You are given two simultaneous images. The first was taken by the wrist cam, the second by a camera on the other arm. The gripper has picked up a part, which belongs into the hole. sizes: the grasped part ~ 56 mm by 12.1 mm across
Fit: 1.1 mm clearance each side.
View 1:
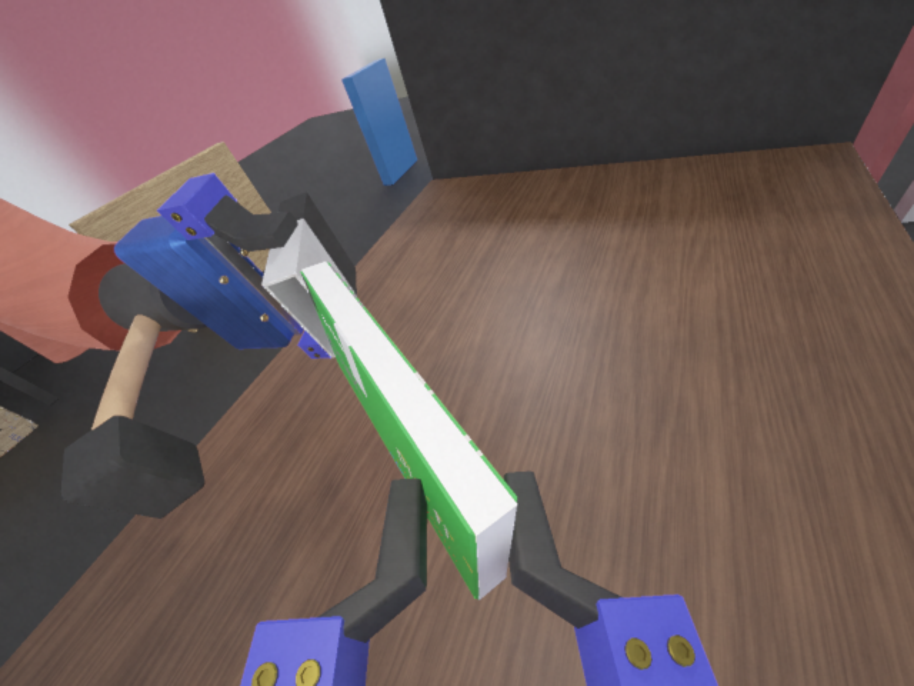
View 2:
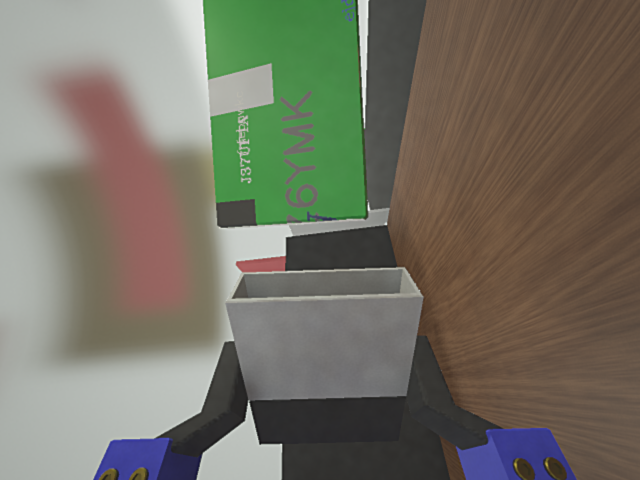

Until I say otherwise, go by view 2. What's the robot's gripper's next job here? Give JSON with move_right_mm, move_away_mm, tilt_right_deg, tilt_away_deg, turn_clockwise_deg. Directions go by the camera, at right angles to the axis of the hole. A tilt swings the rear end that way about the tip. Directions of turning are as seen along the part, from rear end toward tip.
{"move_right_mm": 10.0, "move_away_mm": -17.2, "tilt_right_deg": 0, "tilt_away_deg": -23, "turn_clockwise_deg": -15}
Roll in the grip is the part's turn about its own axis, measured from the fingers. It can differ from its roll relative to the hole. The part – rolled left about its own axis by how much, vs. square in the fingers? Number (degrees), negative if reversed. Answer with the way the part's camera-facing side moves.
-1
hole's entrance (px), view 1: [316, 321]
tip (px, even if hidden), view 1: [333, 317]
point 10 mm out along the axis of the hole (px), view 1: [315, 335]
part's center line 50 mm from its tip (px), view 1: [377, 384]
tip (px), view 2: [291, 224]
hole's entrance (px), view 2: [323, 282]
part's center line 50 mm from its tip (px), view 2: [283, 89]
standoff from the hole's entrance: 1.53 cm
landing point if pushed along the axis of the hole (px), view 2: [294, 260]
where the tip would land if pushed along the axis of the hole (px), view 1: [334, 296]
